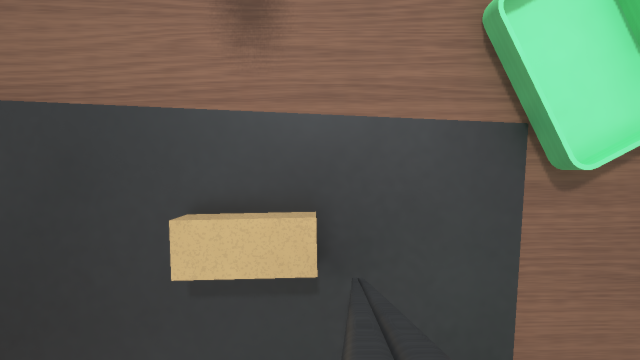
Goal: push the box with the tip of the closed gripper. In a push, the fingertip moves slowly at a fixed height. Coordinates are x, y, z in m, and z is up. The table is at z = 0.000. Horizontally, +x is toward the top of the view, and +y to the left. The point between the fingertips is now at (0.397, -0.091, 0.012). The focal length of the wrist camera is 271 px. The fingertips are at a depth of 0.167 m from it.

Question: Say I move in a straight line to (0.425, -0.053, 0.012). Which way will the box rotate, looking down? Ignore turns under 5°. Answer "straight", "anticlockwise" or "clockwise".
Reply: anticlockwise
